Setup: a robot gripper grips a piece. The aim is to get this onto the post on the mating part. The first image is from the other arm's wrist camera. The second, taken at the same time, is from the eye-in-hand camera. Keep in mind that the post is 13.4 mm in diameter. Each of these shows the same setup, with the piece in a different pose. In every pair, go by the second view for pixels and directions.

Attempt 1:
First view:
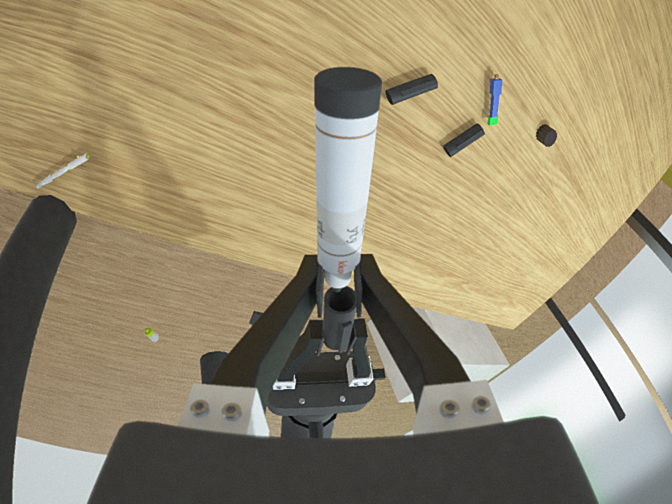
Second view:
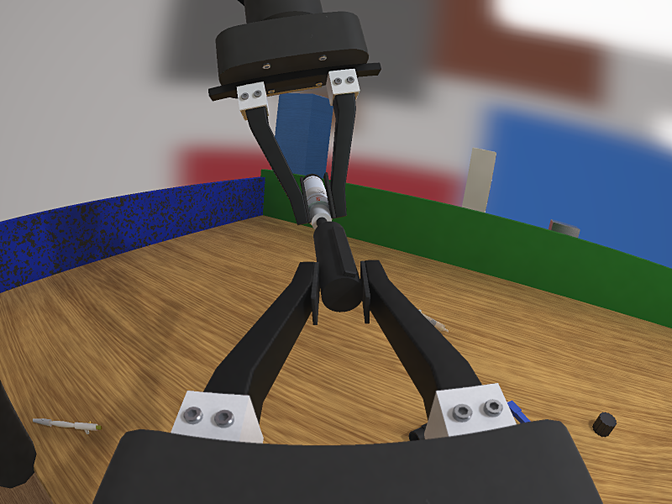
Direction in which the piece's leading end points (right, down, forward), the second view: [-0.12, -0.49, 0.86]

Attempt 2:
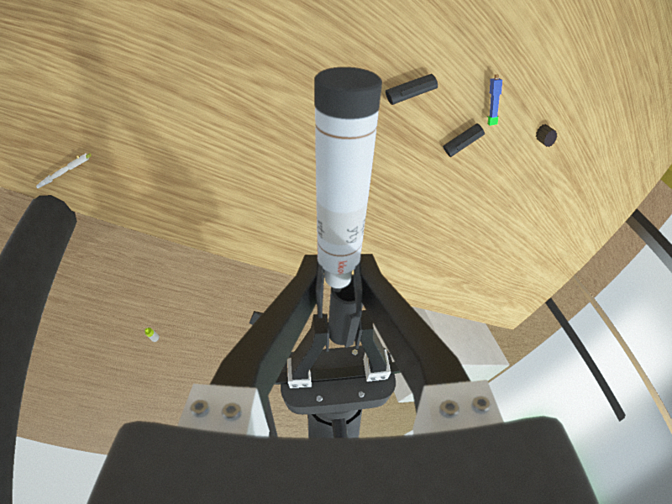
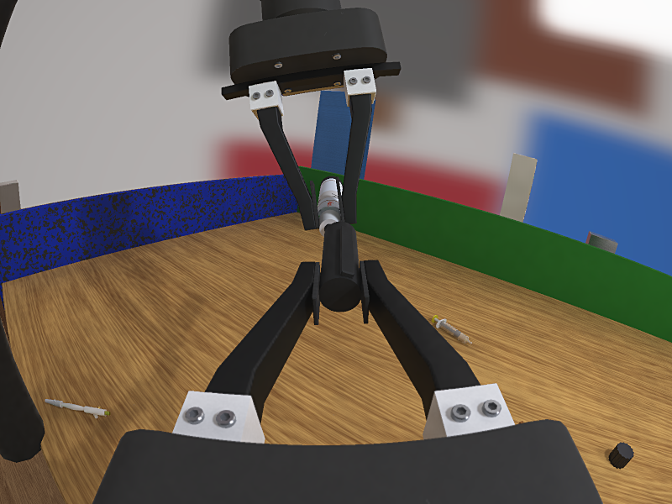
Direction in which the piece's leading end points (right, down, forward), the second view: [0.01, -0.49, 0.87]

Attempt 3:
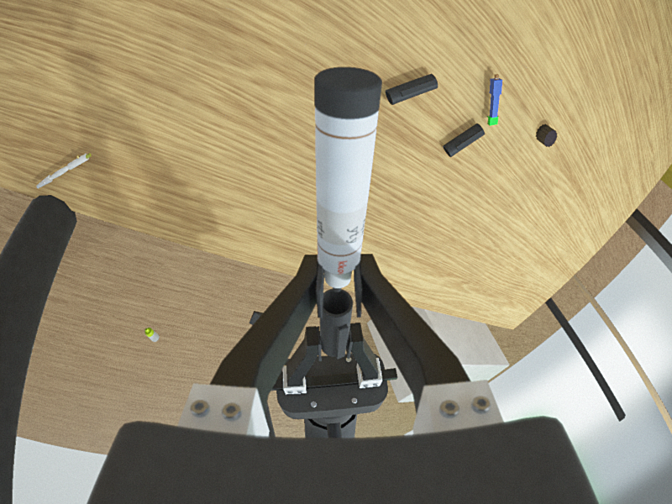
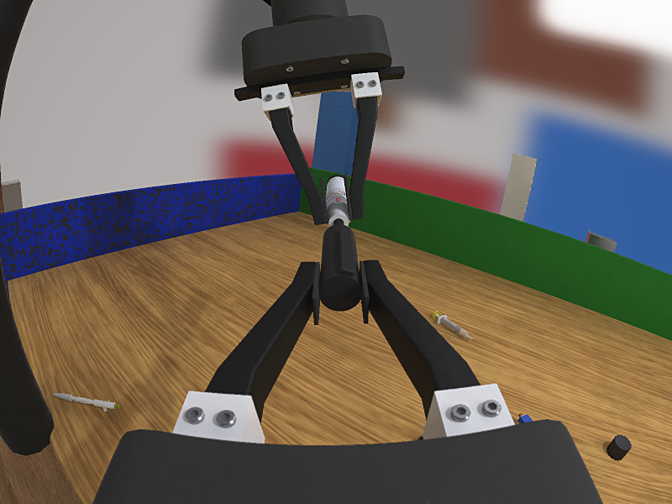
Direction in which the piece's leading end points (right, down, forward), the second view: [0.00, -0.45, 0.89]
